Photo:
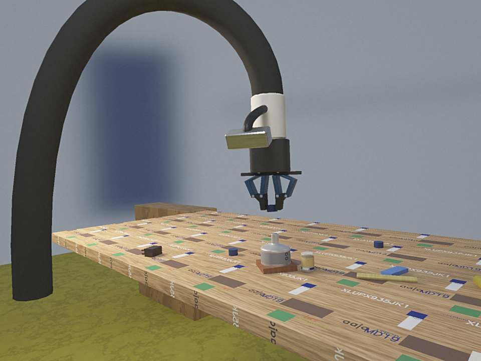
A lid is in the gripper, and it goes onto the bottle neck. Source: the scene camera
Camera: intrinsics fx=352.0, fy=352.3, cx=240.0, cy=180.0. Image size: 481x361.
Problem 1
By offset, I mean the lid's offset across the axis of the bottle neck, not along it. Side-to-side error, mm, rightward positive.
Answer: -3 mm
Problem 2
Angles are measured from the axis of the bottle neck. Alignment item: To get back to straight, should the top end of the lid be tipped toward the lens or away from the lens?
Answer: The top end should be tipped 9.8° toward the lens.
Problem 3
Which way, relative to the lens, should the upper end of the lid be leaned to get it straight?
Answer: Toward the lens
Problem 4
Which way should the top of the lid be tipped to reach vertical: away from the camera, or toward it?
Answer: toward
